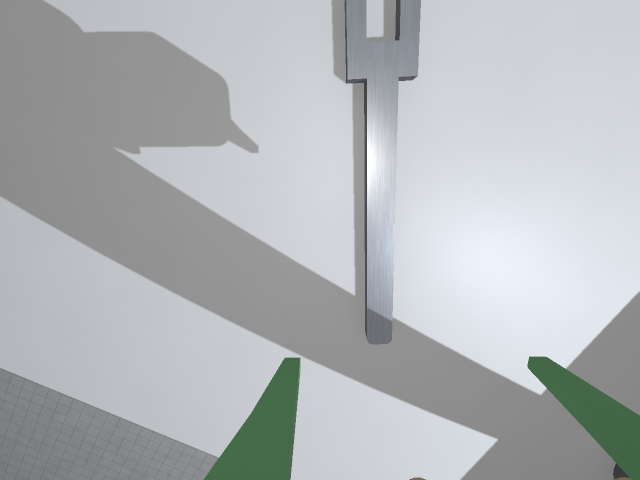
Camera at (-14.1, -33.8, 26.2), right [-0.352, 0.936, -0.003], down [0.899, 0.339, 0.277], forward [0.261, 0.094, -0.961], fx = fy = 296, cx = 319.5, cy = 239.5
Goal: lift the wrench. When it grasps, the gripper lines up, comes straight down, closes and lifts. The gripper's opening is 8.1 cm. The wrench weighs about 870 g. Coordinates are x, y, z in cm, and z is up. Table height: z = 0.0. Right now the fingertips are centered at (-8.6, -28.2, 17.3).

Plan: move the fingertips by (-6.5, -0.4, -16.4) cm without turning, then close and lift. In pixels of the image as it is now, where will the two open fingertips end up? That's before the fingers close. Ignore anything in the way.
(335, 165) and (432, 164)

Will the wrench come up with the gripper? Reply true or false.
true

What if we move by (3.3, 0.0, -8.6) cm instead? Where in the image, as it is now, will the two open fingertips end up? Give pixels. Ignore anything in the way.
(292, 315) and (414, 314)

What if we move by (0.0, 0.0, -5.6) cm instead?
(307, 291) and (457, 291)

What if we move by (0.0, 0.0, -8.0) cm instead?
(309, 274) and (440, 273)
